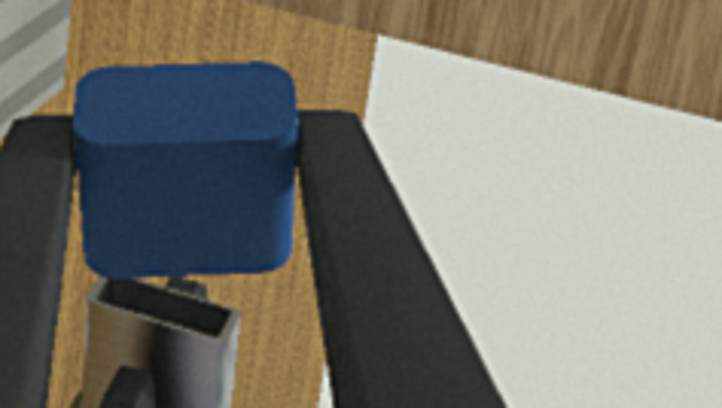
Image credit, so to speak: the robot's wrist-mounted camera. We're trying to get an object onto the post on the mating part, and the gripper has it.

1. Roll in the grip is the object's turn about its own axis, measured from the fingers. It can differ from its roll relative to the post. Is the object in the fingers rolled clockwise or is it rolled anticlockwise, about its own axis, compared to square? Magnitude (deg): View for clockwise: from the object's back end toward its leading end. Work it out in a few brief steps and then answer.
Across its leading end, its midline runs from (83, 240) to (290, 233)
Square in the fingers, that would run from (83, 239) to (290, 234)
So it's rolled about 1° anticlockwise
Final answer: 1° anticlockwise
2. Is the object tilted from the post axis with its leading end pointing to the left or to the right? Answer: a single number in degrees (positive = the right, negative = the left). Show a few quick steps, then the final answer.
Leading end at (187, 237)
20 mm back along its center line: (185, 101)
If it were straight, that would be at (201, 82)
The difference has a component of 14.0 px to the left
At about 10.01 px/mm, that's 14.0 / 10.01 = 1.4 mm
Its back end leans asin(1.4 / 20) = 4° that way, so its leading end points to the right
Final answer: 4
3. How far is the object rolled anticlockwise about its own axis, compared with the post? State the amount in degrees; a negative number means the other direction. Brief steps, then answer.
Across its leading end, its midline runs from (83, 240) to (290, 233)
Matched to the post, that would run from (92, 210) to (286, 264)
So it's rolled about 22° anticlockwise
Final answer: 22
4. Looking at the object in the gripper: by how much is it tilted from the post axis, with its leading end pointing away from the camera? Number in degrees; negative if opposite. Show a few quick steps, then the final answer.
If it were straight, the object would be seen about 50° from end-on
It's seen about 41° from end-on
Its back end leans 50 - 41 = 9° nearer to the camera, so its leading end points further from the camera
Final answer: 9
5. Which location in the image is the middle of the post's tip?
(163, 305)
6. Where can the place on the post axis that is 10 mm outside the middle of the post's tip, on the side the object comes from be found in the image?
(169, 234)
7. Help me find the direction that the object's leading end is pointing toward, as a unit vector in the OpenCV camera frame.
[0.00, 0.81, 0.59]
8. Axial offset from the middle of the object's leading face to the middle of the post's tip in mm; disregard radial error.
10.4 mm
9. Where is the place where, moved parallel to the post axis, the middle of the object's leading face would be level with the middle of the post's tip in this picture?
(180, 310)
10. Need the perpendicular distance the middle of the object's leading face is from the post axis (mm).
2.0
